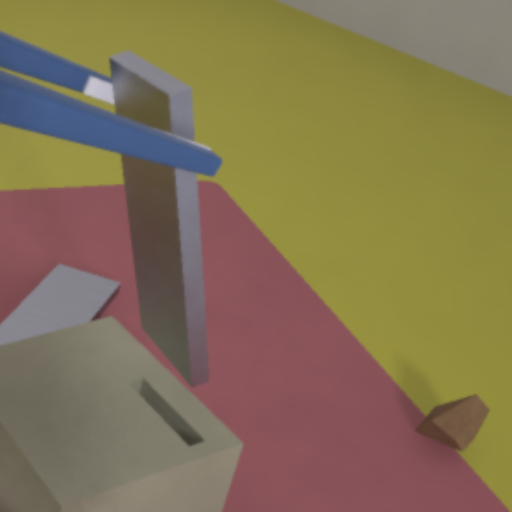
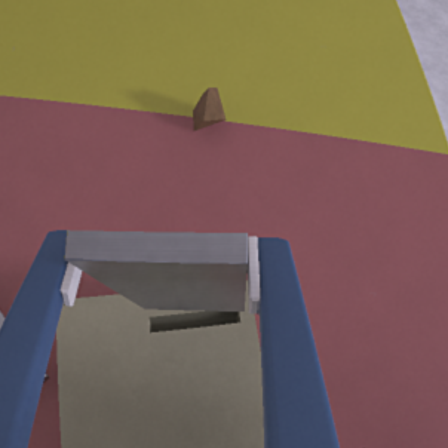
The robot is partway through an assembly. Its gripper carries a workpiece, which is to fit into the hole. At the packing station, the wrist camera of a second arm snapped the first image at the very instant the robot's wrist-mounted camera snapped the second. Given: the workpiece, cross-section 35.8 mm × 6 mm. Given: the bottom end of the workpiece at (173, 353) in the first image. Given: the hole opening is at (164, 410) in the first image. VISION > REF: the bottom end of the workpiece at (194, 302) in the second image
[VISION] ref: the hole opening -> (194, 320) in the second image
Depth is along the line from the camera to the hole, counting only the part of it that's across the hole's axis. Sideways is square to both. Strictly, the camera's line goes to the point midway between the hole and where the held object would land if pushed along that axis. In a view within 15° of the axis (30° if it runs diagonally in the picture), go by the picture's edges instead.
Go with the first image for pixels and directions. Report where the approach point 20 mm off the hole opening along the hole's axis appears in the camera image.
(175, 366)
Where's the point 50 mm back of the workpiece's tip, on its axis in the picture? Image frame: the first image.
(161, 224)
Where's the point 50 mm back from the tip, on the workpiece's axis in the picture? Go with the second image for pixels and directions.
(179, 282)
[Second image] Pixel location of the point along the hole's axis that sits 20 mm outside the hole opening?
(193, 303)
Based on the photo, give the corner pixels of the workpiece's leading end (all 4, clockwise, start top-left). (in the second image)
(145, 292), (244, 294), (244, 311), (144, 309)
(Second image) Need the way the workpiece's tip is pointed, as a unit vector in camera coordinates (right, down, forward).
[0.06, 0.30, 0.95]
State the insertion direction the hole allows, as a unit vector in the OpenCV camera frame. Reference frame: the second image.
[0.00, 0.52, 0.85]
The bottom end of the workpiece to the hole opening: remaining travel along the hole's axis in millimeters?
25.9 mm
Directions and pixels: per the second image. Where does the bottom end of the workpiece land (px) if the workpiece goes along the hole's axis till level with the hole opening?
(195, 324)
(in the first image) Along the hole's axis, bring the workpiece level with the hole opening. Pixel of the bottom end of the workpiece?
(160, 411)
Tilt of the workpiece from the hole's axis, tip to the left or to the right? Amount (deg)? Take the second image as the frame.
right, 4°
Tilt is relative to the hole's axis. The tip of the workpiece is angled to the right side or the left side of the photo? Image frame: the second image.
It is angled to the right side.
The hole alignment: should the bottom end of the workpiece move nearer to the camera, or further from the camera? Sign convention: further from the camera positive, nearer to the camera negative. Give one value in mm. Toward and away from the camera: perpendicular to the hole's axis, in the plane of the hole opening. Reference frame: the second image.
+1.9
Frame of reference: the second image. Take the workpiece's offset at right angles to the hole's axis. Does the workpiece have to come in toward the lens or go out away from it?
out
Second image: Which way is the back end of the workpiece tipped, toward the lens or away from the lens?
Toward the lens
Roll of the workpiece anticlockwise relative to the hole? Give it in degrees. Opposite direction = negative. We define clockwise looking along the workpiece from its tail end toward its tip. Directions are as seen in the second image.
-9
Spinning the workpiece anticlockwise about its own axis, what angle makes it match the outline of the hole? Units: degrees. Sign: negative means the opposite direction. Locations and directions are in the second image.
+9
